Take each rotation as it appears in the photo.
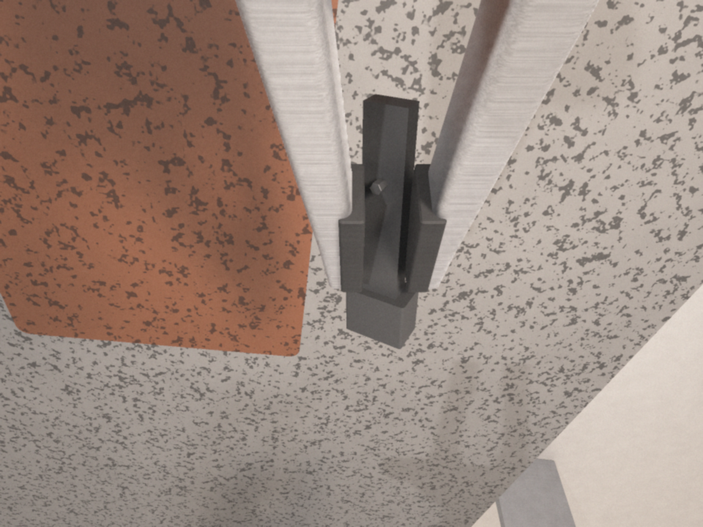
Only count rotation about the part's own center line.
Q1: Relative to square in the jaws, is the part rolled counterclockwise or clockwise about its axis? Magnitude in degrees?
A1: Clockwise, 30 deg

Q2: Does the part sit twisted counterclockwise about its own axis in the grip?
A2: No
